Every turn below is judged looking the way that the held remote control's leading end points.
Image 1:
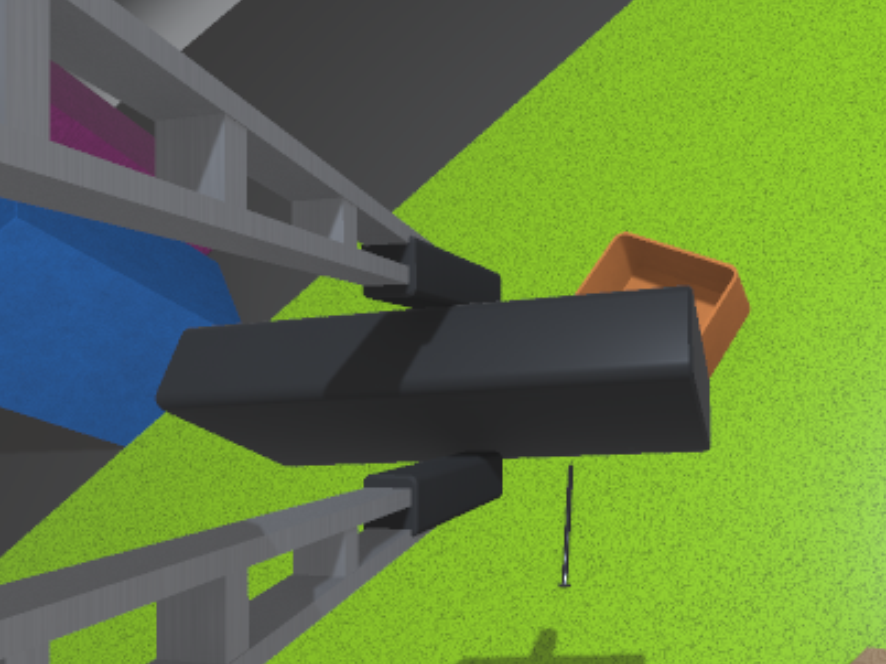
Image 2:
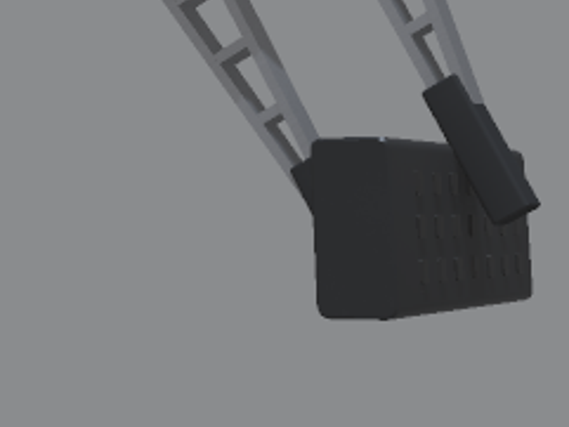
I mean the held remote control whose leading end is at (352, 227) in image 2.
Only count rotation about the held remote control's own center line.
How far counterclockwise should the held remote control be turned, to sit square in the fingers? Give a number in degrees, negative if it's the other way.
-26
